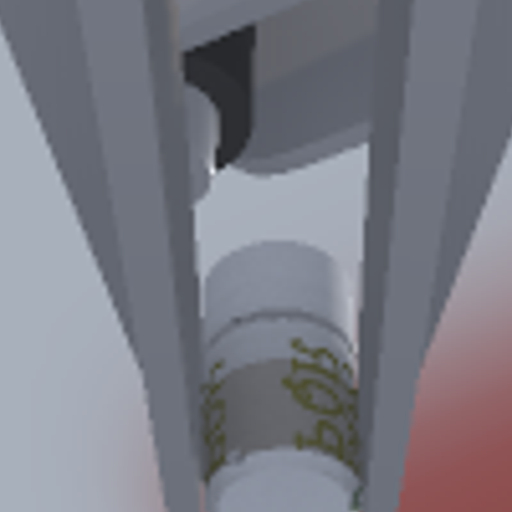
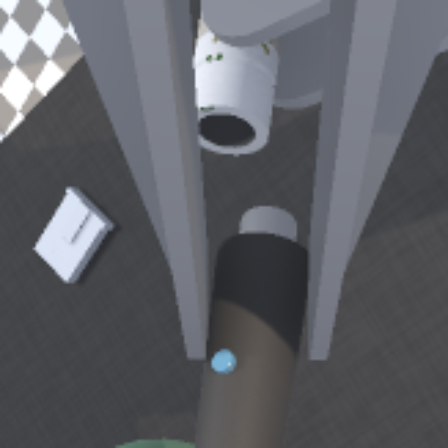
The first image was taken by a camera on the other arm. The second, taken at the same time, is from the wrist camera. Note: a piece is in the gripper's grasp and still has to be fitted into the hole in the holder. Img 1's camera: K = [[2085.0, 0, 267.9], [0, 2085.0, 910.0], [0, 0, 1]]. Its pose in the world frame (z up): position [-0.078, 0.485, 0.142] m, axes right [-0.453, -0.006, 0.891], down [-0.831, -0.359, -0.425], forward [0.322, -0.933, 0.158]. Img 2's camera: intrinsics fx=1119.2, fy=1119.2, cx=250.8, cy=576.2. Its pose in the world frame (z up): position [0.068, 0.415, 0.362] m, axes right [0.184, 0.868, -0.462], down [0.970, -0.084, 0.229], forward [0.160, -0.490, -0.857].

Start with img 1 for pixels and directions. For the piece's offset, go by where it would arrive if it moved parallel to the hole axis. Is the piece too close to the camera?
Yes.
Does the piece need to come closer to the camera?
No.
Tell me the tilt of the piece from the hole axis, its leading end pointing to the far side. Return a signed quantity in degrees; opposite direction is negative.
3
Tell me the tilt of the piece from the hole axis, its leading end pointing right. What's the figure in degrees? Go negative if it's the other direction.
-4
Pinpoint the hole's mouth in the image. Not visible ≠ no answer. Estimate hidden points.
[276, 296]
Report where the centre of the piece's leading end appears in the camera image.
[163, 175]
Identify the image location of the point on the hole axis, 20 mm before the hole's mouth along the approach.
[271, 135]
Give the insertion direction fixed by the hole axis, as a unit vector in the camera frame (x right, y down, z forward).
[0.02, 0.89, -0.46]
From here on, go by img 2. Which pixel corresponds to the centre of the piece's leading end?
[269, 221]
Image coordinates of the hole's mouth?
[226, 131]
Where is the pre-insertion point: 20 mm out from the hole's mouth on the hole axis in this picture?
[209, 247]
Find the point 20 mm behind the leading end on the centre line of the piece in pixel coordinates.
[254, 333]
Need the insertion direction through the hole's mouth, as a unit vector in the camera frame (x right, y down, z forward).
[0.13, -0.98, 0.17]
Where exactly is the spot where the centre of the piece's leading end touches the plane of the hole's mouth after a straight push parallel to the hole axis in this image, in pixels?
[277, 159]
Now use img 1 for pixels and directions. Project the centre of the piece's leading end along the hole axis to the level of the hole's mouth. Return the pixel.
[163, 266]
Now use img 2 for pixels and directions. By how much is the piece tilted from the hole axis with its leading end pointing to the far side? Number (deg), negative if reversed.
5
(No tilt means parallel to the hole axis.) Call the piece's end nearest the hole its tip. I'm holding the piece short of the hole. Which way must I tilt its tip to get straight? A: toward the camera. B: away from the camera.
A
